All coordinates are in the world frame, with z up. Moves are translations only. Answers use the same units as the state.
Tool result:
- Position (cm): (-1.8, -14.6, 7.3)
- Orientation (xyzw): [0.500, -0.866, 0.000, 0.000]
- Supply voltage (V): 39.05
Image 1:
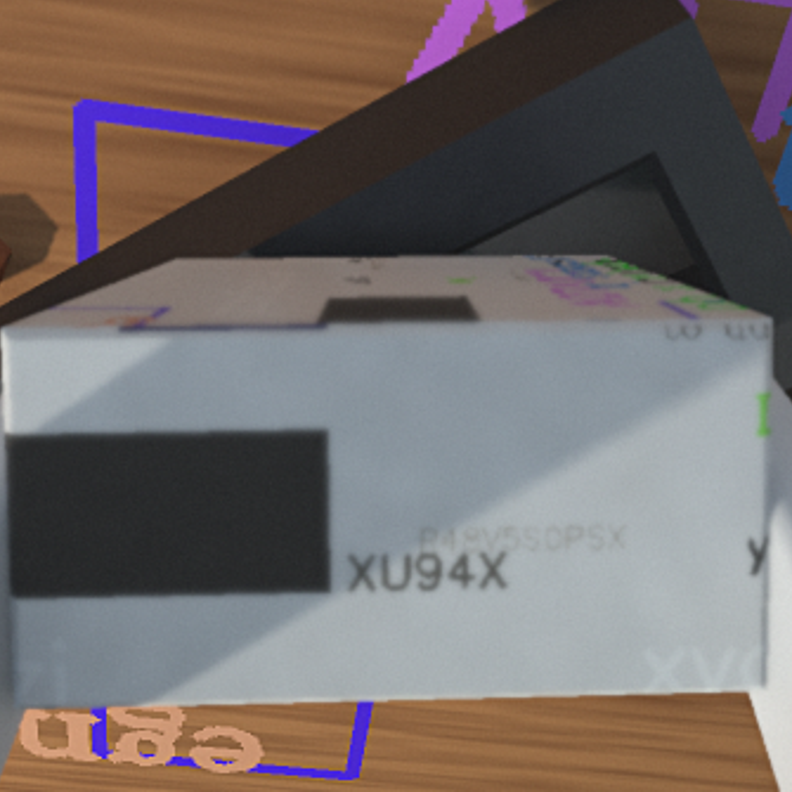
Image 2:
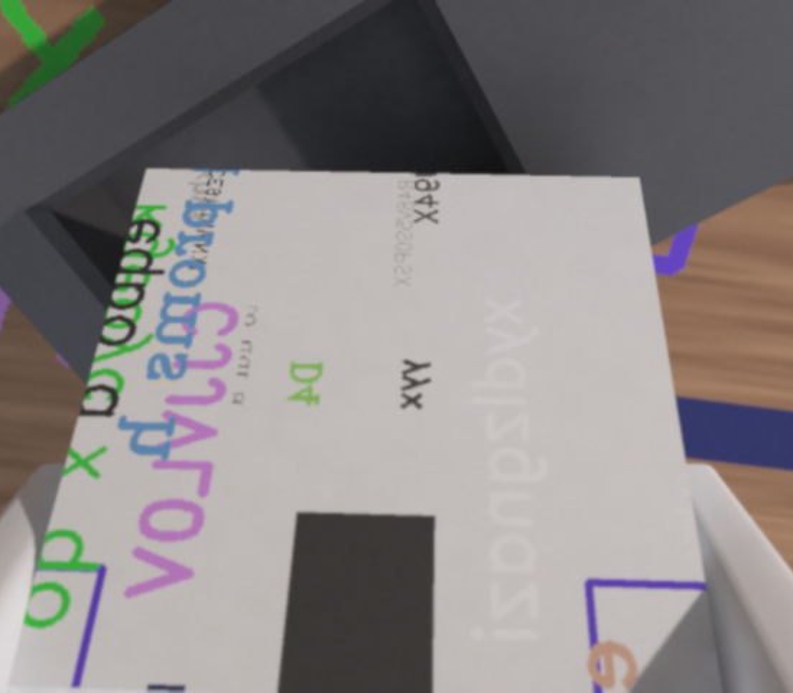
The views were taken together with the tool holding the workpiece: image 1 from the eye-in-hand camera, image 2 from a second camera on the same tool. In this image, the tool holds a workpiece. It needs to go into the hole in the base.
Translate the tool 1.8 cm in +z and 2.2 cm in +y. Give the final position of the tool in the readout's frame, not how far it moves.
(-1.8, -12.4, 9.1)
